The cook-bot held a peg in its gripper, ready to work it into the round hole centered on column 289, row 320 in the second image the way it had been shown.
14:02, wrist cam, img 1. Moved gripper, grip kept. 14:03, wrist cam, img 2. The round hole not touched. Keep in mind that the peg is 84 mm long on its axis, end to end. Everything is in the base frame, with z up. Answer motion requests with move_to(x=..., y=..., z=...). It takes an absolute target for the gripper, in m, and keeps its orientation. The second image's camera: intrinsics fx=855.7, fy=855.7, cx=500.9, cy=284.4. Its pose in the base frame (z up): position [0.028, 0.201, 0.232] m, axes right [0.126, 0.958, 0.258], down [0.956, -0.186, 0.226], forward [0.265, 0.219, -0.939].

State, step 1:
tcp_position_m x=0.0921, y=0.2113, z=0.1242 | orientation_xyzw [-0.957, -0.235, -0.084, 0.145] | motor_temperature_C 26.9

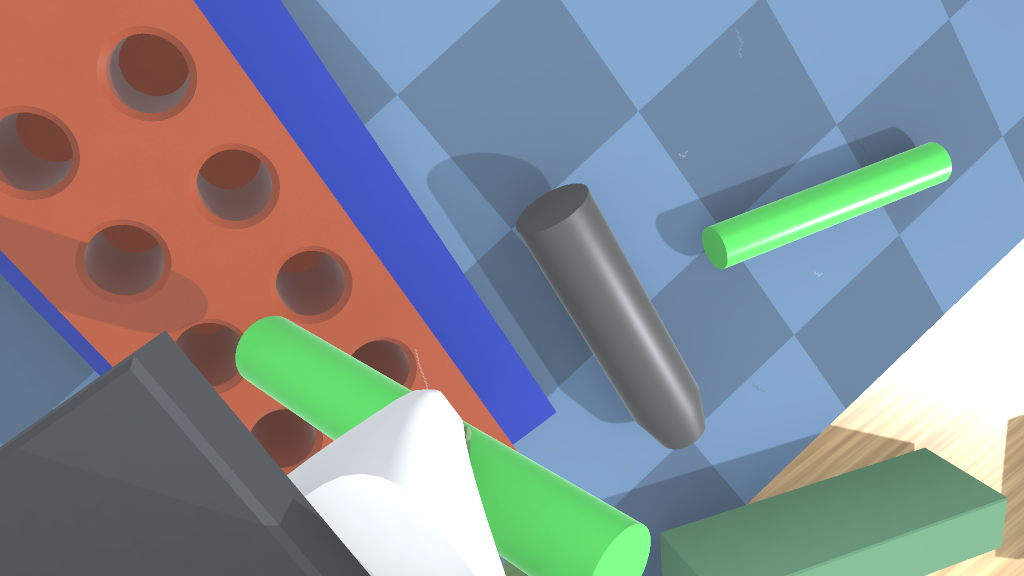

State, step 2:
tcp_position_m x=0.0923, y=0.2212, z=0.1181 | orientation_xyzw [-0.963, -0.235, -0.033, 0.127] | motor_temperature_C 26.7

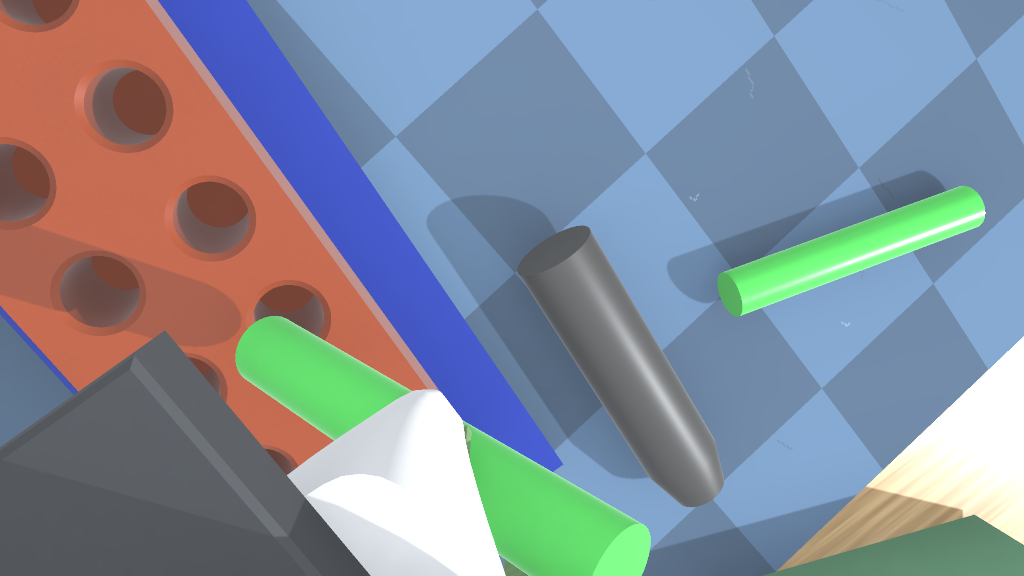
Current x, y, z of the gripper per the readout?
x=0.0923, y=0.2212, z=0.1181
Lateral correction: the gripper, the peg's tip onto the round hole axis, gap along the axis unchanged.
move_to(x=0.0904, y=0.2259, z=0.1181)
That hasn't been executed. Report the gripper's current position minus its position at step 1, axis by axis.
x=0.0002, y=0.0099, z=-0.0061
